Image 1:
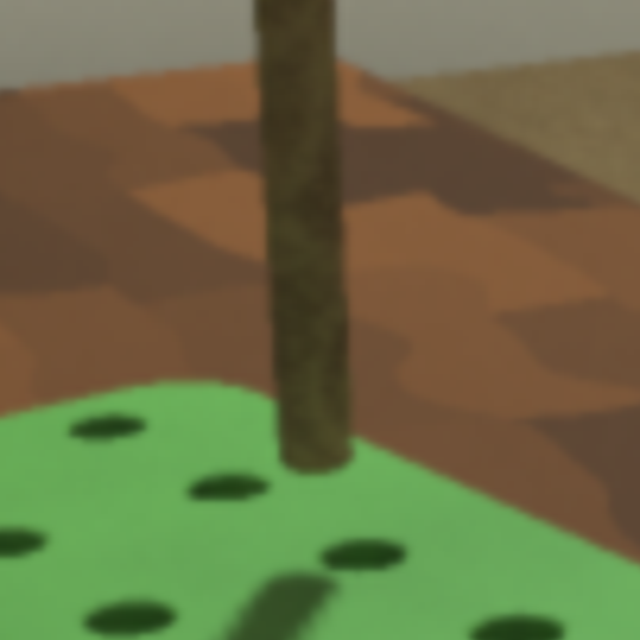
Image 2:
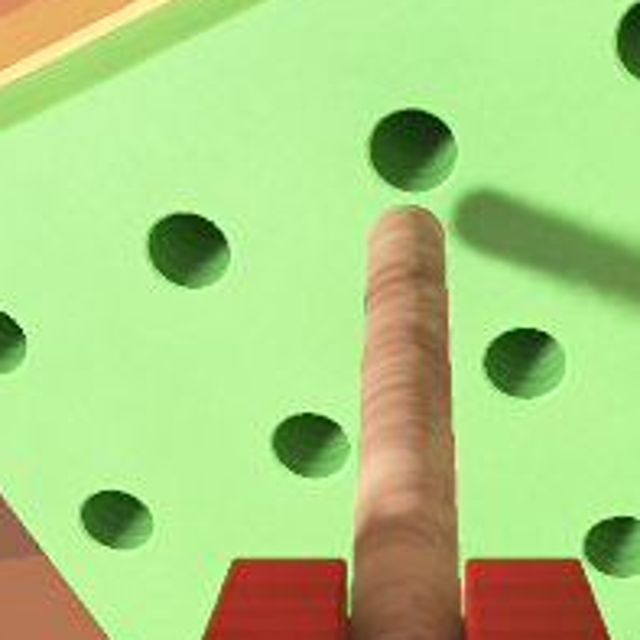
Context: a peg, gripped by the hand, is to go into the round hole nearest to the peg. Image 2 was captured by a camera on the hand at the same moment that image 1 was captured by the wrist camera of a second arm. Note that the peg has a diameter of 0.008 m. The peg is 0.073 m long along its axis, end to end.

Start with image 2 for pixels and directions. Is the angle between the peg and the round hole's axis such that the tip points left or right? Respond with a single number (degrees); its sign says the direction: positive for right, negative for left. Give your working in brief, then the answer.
Tip at x=406, y=237
50 mm back along its center line: x=406, y=528
If it were straight, that would be at x=337, y=523
The difference has a component of 67.9 px right
At about 13.08 px/mm, that's 67.9 / 13.08 = 5.2 mm
Its tail end leans asin(5.2 / 50) = 6° that way, so its tip points left
=> -6

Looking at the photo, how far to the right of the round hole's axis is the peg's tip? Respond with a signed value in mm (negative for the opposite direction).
1.4

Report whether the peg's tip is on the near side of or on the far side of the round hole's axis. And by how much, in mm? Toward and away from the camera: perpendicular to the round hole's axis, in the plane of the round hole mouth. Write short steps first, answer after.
Image 2: tip at x=406, y=237, round hole at x=413, y=153
Image 1: tip at x=316, y=460, round hole at x=362, y=554
Let g be the gap along the axis, d the offset away from image 2's camera, and s the offset to the right in image 2
s ≈ 1.4 mm
In image 2 it looks 8.3 mm out along the axis: 0.4 g + 0.92 d - 0.01 s = 8.3
In image 1 it looks 10.1 mm out along the axis: 0.94 g + 0.05 d - 0.35 s = 10.1
Solving: g = 11.0 mm, d = 4.2 mm
=> far side, 4.2 mm
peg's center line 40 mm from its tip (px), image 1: x=298, y=97
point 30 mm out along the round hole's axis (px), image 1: x=349, y=284
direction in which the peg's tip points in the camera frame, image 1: [0.01, 0.89, 0.45]
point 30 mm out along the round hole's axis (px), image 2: x=379, y=283
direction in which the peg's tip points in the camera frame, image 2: [0.00, -0.57, 0.82]
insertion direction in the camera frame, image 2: [0.11, -0.57, 0.82]
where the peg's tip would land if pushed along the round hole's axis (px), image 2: x=416, y=192
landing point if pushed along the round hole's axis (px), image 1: x=321, y=559

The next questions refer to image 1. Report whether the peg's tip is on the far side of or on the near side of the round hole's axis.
near side

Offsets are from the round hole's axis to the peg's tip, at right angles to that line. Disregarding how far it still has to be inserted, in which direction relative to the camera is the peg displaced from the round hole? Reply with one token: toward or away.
toward
